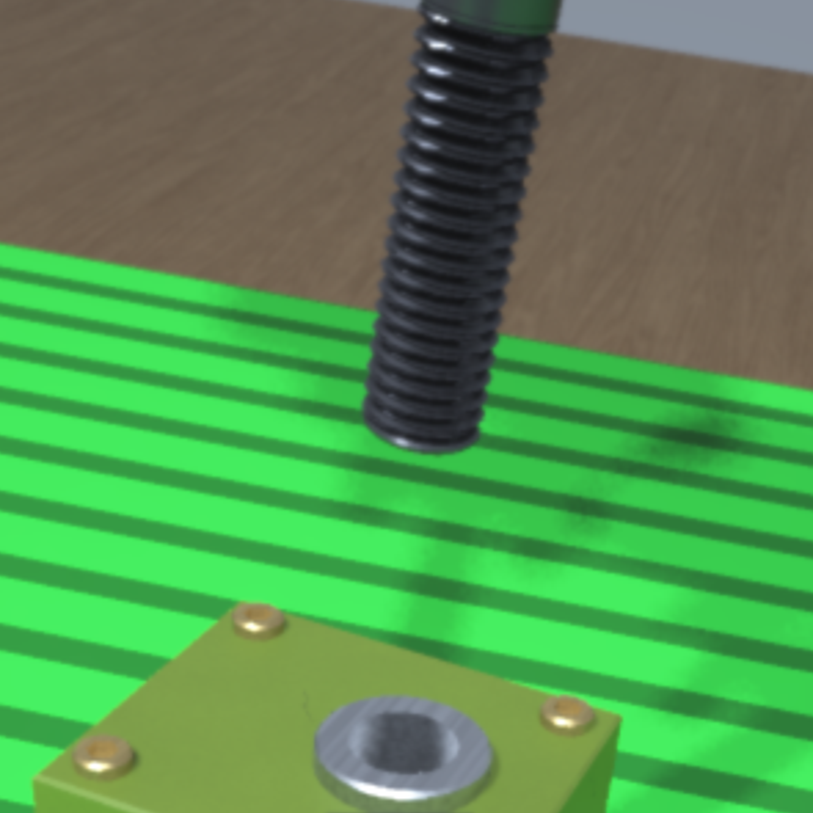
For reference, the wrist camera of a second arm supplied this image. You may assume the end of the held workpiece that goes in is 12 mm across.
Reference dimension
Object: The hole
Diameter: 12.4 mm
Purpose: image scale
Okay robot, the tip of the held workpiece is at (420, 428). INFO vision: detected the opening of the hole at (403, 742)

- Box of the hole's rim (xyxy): [348, 712, 458, 774]
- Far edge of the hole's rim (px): (405, 712)
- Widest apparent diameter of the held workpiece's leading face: 118 px
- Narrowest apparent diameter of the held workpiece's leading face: 52 px
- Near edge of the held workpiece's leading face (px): (417, 455)
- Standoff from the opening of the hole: 36.5 mm
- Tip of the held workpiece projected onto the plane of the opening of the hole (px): (398, 740)
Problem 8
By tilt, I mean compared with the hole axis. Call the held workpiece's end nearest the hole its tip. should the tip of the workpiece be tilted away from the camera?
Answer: no
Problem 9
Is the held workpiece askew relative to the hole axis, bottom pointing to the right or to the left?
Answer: Left
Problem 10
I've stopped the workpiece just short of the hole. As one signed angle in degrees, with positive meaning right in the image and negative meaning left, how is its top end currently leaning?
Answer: 5°
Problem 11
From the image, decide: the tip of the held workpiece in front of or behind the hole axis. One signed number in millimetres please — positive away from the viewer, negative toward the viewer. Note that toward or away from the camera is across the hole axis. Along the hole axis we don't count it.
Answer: 0.4
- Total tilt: 5°
